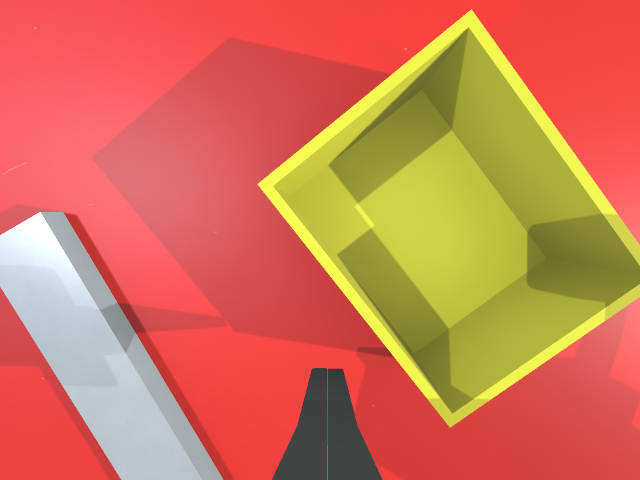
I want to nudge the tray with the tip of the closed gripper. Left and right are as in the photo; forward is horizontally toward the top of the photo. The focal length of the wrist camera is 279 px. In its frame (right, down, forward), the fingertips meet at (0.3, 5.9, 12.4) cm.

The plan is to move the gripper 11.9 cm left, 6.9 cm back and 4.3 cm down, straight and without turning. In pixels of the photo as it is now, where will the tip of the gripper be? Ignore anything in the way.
(138, 434)

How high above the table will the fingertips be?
-1.2 cm

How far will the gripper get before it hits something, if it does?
About 8.9 cm
